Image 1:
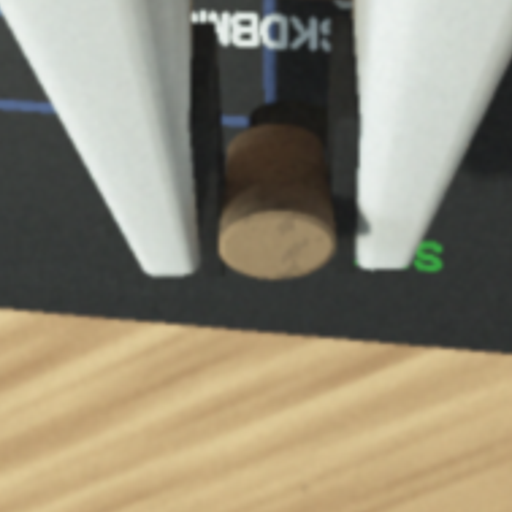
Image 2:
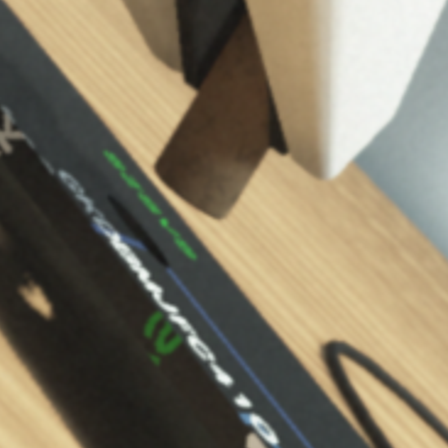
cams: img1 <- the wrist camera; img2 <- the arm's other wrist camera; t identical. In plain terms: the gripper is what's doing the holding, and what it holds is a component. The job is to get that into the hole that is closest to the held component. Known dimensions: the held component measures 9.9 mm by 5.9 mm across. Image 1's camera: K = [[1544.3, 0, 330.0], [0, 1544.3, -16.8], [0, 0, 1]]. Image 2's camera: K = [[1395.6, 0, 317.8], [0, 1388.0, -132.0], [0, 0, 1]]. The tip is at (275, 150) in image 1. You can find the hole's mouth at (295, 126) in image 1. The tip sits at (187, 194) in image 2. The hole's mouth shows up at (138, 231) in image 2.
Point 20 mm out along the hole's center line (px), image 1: (260, 222)
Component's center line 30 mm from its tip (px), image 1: (277, 244)
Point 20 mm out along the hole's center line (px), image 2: (279, 95)
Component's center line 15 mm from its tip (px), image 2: (263, 70)
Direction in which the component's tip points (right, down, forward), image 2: [-0.52, 0.86, 0.04]
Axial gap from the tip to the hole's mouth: 6 mm
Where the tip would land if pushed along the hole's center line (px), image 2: (142, 237)
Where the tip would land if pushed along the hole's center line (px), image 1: (285, 122)

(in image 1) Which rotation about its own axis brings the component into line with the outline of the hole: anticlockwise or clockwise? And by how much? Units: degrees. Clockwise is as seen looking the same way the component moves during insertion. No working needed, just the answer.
Clockwise, 2°

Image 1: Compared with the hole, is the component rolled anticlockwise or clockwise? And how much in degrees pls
Anticlockwise, 2°

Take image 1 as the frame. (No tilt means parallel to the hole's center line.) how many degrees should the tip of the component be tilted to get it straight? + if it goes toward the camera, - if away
+16°

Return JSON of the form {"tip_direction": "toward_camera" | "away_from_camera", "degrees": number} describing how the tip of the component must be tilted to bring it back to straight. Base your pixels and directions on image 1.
{"tip_direction": "toward_camera", "degrees": 16}

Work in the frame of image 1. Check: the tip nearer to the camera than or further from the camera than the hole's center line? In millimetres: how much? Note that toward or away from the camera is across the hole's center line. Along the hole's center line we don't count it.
0 mm

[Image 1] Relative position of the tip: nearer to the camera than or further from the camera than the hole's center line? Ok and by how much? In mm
0 mm

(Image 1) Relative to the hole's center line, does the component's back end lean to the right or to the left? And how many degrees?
Right, 6°

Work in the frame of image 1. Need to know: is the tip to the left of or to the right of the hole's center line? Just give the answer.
Left
